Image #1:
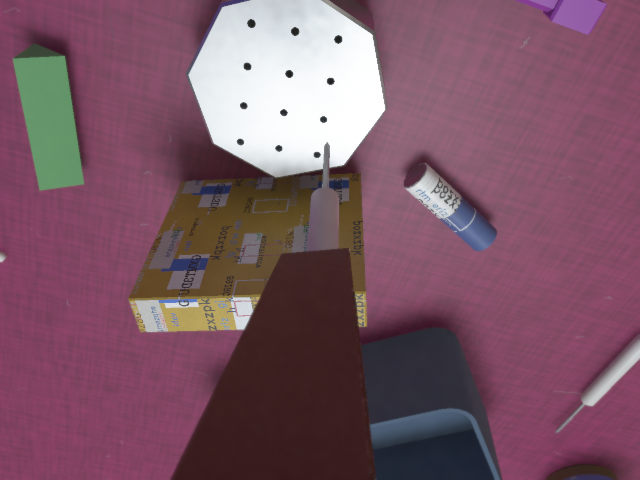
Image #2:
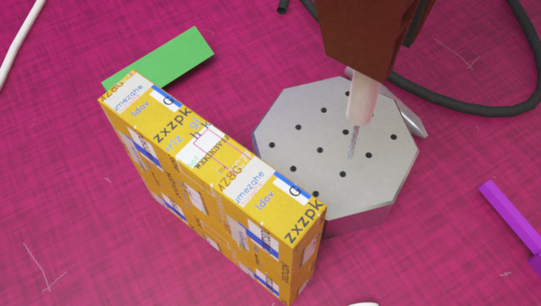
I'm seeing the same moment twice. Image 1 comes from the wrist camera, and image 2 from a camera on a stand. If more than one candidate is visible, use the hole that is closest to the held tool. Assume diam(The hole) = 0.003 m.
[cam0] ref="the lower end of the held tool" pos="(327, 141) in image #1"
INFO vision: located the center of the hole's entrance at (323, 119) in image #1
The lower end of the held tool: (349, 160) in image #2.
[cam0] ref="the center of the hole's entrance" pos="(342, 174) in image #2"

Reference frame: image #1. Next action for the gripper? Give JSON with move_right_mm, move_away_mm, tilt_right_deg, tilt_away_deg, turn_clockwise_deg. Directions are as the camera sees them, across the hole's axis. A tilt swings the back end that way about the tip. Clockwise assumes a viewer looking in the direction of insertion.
{"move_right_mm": -1.9, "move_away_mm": -1.1, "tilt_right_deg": 0, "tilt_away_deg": -3, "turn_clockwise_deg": 0}
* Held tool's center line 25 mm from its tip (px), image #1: (325, 180)
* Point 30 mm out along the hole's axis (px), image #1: (320, 156)
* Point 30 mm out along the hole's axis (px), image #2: (351, 138)
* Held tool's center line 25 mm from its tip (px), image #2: (355, 130)
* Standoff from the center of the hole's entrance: 16 mm
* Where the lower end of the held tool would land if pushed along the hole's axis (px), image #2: (344, 178)
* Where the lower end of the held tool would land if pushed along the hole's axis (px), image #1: (328, 122)
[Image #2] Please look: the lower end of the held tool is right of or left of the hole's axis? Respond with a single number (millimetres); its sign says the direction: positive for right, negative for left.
1
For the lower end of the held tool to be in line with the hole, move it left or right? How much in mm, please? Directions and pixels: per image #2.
1 mm left
